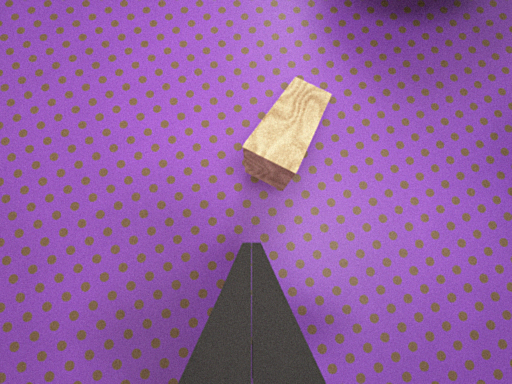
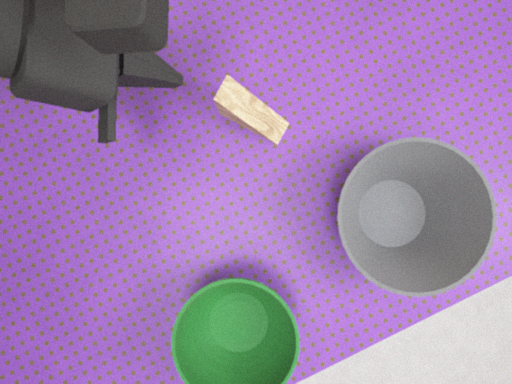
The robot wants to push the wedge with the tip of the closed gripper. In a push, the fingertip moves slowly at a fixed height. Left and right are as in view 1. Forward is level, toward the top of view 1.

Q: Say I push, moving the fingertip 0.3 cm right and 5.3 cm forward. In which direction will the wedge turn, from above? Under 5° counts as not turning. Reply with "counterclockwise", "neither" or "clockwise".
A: clockwise

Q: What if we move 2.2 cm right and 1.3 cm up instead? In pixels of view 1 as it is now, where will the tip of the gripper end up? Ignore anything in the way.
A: (308, 255)

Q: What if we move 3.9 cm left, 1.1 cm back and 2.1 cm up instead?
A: (136, 289)

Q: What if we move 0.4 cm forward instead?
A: (251, 242)

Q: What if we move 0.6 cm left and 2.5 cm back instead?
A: (236, 314)
